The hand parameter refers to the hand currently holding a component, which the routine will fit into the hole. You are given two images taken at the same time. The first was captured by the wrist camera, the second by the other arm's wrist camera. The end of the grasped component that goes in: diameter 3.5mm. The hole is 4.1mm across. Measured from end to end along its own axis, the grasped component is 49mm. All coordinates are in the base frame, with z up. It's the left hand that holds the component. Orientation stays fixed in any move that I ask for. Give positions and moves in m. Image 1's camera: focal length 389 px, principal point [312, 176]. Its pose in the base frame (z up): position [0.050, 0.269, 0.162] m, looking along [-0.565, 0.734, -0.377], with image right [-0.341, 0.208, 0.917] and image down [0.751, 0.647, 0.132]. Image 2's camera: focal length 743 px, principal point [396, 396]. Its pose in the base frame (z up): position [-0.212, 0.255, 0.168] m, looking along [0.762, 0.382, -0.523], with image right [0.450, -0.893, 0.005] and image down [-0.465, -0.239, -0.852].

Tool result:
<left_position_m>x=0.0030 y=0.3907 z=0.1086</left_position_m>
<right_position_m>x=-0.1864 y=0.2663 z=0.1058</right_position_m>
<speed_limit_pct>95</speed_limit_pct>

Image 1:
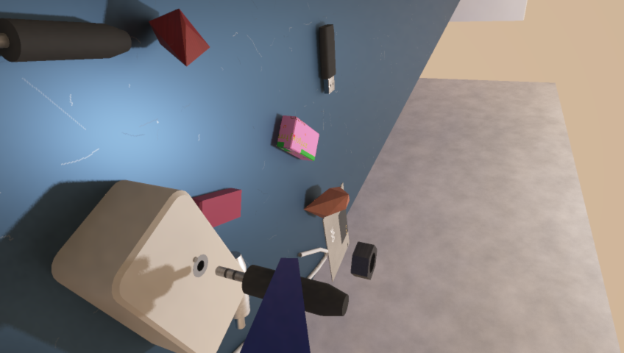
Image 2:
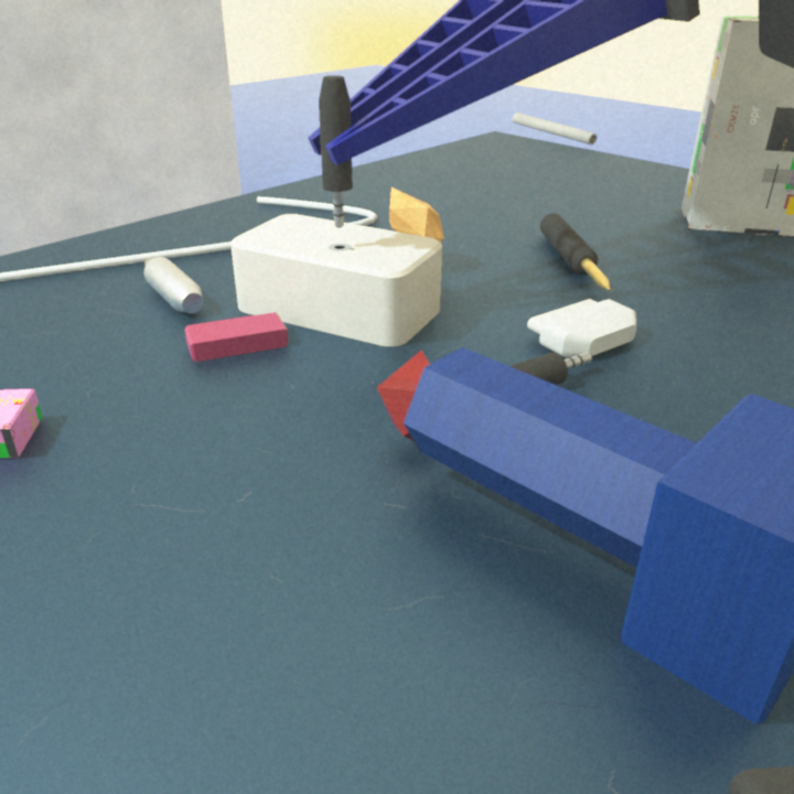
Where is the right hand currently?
x=-0.1864 y=0.2663 z=0.1058
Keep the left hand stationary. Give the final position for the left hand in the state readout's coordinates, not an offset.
x=0.0030 y=0.3907 z=0.1086
